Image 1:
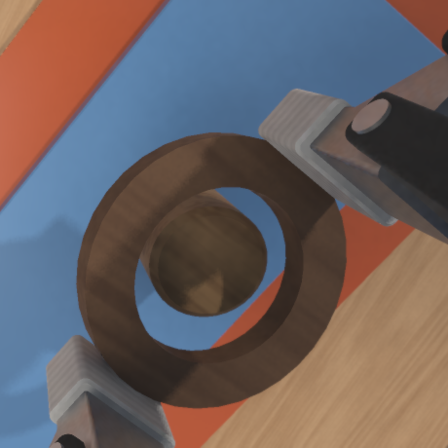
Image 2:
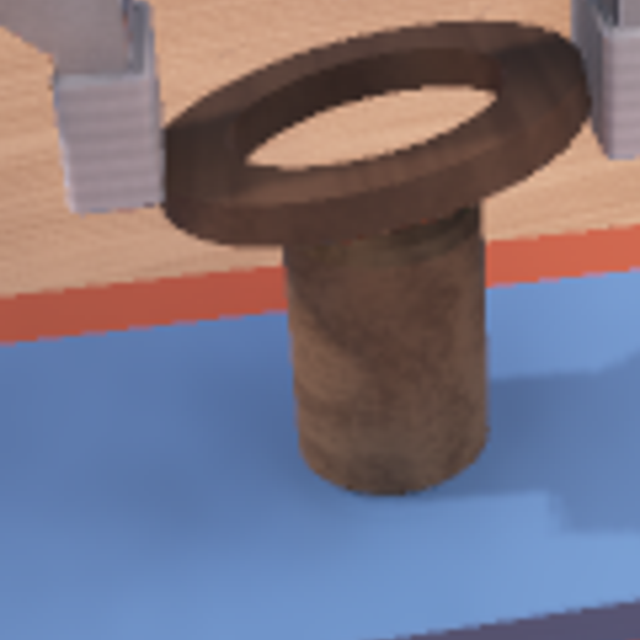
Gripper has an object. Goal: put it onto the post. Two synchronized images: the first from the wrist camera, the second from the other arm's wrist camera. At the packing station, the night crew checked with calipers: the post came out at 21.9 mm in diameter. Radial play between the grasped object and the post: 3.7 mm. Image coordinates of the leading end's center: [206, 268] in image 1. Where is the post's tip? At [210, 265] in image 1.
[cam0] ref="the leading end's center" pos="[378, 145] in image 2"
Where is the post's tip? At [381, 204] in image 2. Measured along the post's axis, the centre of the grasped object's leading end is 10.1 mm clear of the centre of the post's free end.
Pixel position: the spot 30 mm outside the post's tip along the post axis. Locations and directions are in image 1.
[274, 347]

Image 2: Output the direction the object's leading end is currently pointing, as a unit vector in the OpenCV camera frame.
[0.18, 0.92, 0.35]

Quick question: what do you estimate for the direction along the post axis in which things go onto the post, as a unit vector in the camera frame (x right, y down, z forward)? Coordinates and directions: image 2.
[-0.01, 0.90, 0.44]

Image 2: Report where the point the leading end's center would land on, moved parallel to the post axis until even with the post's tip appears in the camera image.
[382, 229]

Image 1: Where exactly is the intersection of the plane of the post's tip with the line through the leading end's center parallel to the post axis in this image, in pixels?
[190, 247]

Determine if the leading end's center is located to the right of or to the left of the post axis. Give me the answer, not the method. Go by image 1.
left

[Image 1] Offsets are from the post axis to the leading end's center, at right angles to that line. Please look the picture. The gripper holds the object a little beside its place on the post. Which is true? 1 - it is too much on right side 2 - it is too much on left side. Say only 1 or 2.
2

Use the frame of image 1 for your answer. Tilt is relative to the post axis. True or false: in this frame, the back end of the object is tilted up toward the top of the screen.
True

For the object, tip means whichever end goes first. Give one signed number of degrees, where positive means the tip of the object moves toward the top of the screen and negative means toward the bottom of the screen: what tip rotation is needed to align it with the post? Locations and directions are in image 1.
3

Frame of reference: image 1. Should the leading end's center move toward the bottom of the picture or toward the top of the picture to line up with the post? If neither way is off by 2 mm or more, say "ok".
down

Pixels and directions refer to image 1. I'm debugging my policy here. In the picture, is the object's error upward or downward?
Upward

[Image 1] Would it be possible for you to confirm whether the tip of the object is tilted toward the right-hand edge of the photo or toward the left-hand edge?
It is tilted toward the left-hand edge.

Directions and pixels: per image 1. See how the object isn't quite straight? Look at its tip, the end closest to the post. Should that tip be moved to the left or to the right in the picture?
Right

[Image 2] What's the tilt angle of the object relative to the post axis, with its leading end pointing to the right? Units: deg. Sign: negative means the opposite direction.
10

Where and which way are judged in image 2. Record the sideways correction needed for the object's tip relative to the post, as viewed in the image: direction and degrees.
Left, 10°
